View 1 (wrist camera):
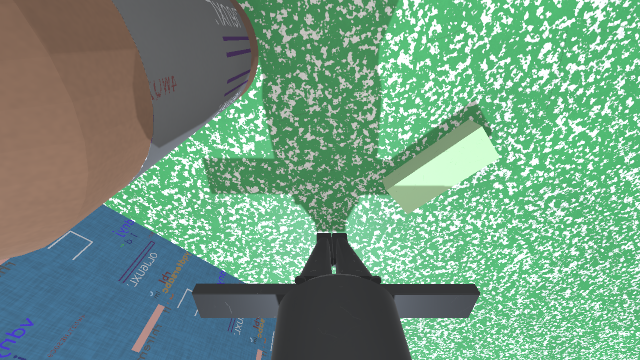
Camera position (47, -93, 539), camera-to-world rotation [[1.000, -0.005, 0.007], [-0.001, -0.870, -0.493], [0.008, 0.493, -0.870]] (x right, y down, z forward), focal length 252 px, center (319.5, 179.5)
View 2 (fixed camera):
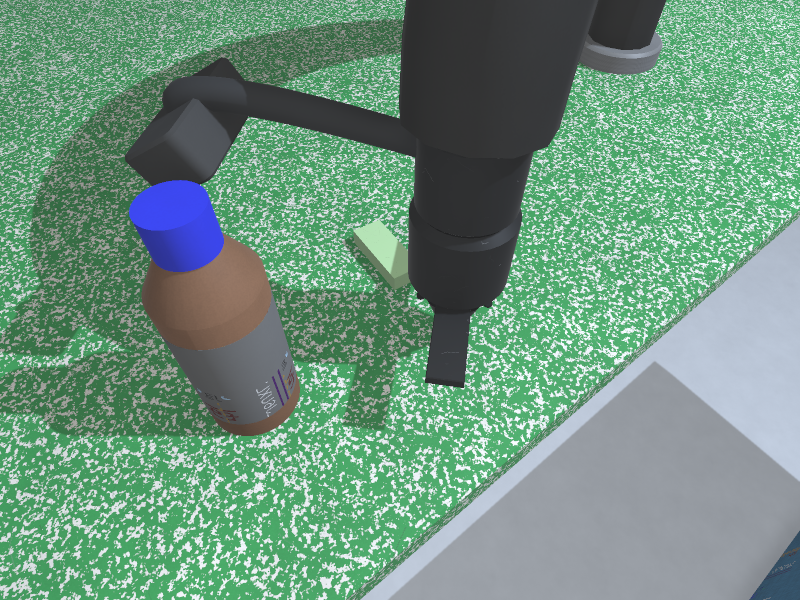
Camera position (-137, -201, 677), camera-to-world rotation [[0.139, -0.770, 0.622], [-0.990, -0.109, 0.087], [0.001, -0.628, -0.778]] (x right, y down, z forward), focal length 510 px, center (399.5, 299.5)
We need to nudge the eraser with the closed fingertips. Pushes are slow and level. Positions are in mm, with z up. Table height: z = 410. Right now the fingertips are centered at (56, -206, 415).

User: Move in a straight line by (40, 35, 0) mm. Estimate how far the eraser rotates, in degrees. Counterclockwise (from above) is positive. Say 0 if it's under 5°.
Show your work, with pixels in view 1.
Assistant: The push goes from (331, 237) to (402, 190).
In view 1, it goes mostly right.
The center of mass is at (436, 169).
The push's line passes through the center of mass.
Pushing right, through the center of mass, slides it with almost no turn.
Answer: 0
